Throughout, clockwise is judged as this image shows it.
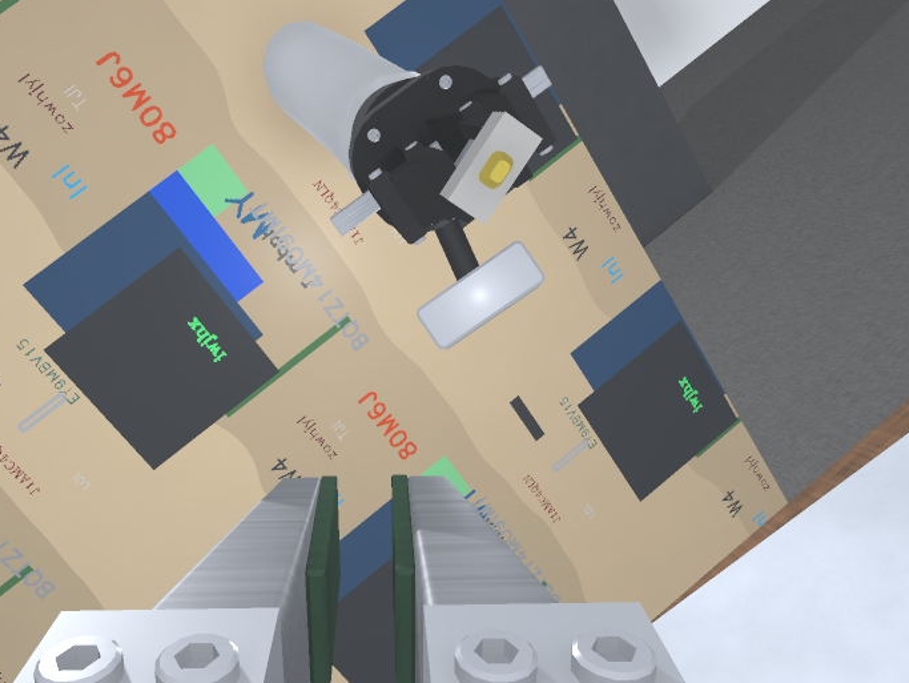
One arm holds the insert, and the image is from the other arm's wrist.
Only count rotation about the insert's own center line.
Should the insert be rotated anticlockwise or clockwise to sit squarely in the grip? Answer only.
clockwise
